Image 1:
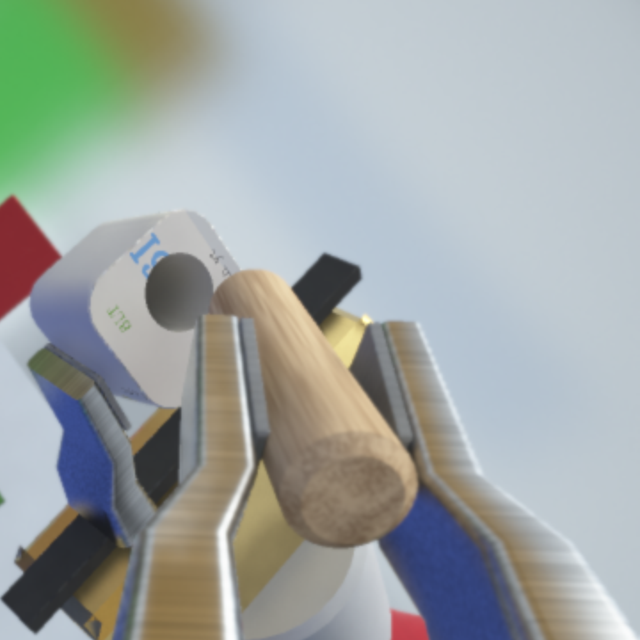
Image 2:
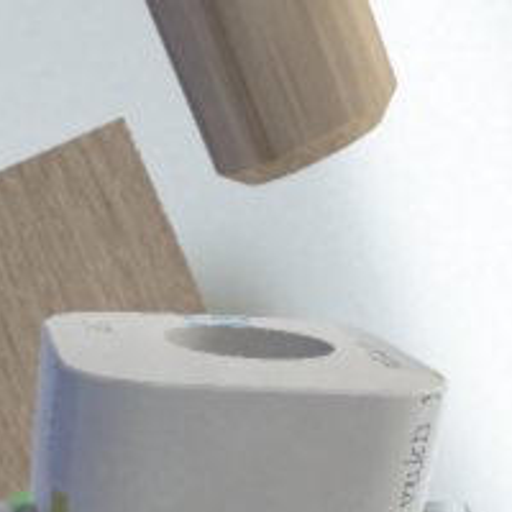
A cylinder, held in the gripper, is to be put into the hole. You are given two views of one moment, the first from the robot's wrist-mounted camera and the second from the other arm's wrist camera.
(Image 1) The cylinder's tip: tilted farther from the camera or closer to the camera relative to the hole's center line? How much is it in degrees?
24.3° farther
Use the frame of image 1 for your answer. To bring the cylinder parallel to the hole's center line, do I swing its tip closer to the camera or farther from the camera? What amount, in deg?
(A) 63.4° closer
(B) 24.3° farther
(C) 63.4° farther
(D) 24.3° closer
D
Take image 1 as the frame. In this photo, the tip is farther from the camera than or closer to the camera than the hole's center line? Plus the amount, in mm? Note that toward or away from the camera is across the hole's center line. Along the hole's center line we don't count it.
5 mm farther
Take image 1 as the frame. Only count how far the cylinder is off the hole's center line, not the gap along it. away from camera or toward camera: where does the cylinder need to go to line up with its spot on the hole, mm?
toward camera, 5 mm
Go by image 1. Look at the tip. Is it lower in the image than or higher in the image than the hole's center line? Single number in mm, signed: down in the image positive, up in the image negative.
2
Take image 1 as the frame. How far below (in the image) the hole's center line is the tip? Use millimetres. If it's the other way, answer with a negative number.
2
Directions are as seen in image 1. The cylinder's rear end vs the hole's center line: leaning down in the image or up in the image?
down
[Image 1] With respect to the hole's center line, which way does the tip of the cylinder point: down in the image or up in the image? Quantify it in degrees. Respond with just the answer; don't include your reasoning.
18.3° up
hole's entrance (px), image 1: [179, 292]
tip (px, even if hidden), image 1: [249, 306]
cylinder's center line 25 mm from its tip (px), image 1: [277, 359]
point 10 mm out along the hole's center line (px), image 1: [207, 292]
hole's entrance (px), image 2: [247, 341]
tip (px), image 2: [313, 152]
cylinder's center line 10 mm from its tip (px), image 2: [268, 36]
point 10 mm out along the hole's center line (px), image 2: [263, 229]
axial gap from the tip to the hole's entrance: 17 mm
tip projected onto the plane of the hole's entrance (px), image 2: [281, 353]
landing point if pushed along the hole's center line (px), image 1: [199, 304]
